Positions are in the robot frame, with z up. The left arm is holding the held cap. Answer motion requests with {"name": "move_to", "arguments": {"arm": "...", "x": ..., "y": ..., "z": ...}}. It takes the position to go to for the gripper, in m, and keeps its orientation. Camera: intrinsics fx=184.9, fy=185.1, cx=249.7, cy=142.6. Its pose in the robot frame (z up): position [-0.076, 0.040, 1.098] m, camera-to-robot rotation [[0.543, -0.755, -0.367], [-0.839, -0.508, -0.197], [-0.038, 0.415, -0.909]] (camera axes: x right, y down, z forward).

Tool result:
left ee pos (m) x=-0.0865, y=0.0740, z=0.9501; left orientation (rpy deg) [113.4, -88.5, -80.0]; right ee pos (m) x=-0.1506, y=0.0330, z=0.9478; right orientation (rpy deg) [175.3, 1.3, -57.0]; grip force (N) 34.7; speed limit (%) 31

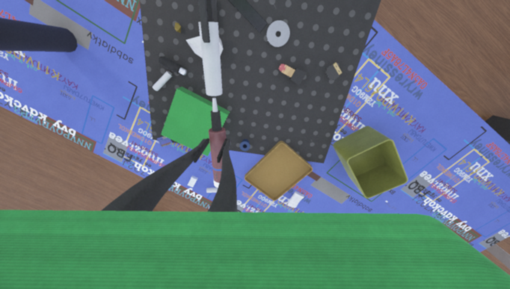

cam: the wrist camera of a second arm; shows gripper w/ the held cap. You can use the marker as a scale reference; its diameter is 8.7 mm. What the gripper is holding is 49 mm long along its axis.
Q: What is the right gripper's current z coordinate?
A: 0.9478 m

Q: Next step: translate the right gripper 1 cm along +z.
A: {"name": "move_to", "arguments": {"arm": "right", "x": -0.1506, "y": 0.0330, "z": 0.9578}}
